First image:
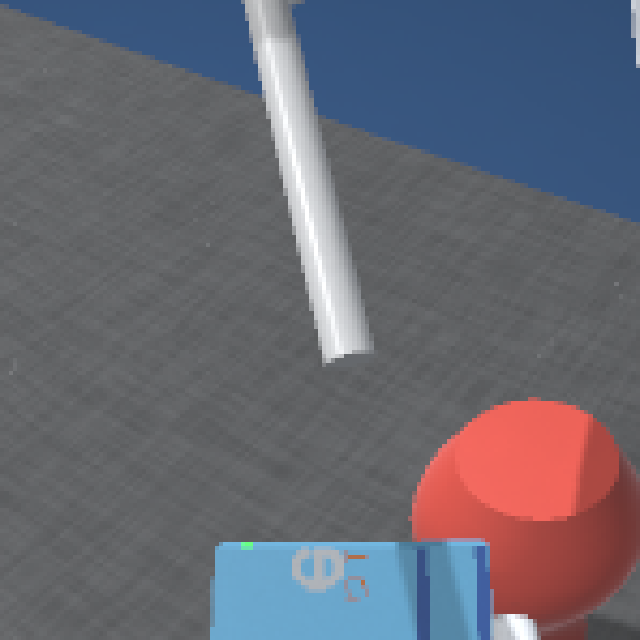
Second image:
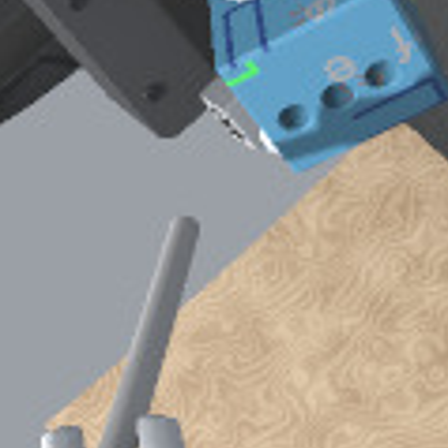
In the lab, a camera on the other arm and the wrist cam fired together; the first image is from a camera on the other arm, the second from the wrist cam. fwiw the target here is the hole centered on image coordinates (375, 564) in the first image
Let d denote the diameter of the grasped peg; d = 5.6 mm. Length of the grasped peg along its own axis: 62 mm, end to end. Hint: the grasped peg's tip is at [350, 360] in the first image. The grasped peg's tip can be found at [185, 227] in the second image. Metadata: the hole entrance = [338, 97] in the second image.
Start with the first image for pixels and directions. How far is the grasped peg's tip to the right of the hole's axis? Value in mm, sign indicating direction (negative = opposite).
-2.9
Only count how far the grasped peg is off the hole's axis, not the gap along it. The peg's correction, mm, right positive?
2.9 mm
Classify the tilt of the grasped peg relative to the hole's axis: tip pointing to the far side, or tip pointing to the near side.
Far side
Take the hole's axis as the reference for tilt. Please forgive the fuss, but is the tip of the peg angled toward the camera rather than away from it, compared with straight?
No
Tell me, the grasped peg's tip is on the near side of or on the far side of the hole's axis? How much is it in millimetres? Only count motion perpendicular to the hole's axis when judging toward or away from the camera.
Near side, 33.7 mm
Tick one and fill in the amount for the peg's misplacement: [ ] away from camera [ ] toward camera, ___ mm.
Toward camera, 33.7 mm
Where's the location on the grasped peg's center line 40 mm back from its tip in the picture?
[277, 52]
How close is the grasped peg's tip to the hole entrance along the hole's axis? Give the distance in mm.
16.4 mm
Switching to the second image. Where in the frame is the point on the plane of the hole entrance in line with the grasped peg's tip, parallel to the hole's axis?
[183, 168]
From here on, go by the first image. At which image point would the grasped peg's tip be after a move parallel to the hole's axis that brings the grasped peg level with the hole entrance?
[349, 507]
